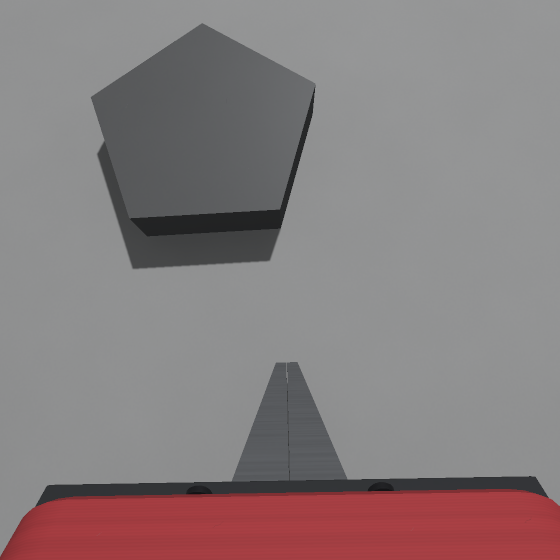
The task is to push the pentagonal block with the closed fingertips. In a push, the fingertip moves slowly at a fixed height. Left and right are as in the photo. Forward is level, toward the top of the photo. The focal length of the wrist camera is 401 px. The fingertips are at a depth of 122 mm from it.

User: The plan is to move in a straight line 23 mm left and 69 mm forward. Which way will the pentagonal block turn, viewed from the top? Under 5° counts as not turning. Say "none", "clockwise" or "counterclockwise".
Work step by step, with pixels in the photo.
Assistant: The push goes from (286, 369) to (219, 166).
In the photo, it goes mostly up.
The center of mass is at (208, 137).
The push's line passes through the center of mass.
Pushing up, through the center of mass, slides it with almost no turn.
Answer: none

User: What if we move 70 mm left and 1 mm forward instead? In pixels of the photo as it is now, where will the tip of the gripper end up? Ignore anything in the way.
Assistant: (61, 367)
